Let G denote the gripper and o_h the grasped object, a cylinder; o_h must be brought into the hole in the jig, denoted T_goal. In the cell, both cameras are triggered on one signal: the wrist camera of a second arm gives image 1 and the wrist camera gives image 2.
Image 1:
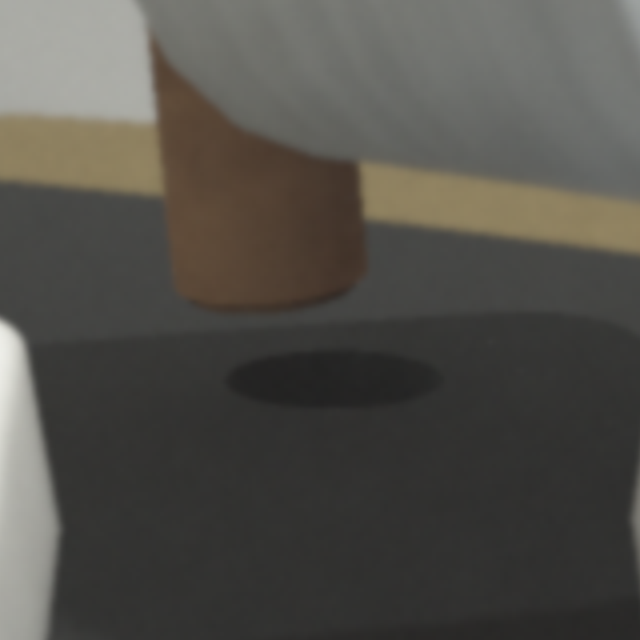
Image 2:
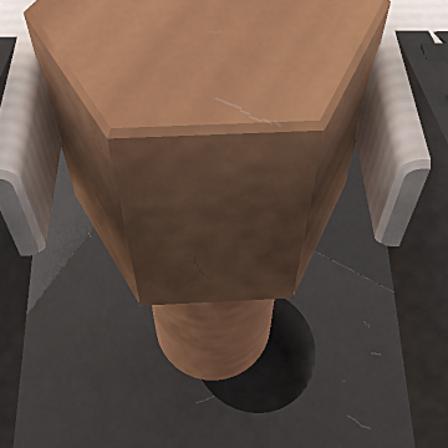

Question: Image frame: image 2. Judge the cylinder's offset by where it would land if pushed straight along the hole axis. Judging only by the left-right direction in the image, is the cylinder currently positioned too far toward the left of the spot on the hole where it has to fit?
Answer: Yes

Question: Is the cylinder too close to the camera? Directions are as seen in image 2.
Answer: Yes.

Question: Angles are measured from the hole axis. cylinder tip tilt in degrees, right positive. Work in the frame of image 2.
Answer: 5
